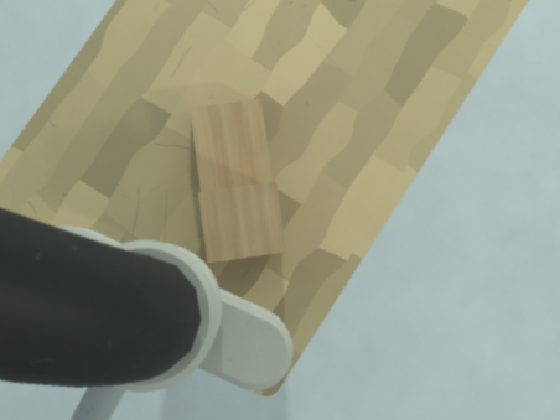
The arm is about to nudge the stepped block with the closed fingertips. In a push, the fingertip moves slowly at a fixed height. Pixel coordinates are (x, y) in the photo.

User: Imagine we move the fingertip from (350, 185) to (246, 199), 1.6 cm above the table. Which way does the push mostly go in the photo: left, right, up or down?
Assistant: left

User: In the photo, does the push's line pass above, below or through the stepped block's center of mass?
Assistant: Through it

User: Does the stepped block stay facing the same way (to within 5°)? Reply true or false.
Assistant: true
